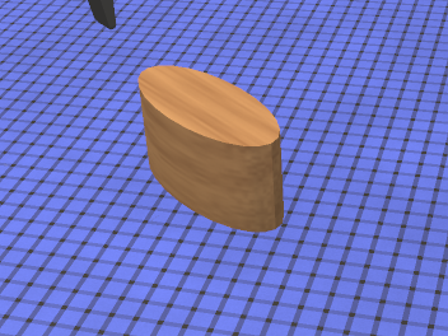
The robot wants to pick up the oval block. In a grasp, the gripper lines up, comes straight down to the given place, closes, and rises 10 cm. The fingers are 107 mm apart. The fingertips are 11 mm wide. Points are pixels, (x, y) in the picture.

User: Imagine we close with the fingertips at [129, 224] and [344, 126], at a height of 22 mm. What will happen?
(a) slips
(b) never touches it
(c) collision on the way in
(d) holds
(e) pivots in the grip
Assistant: d
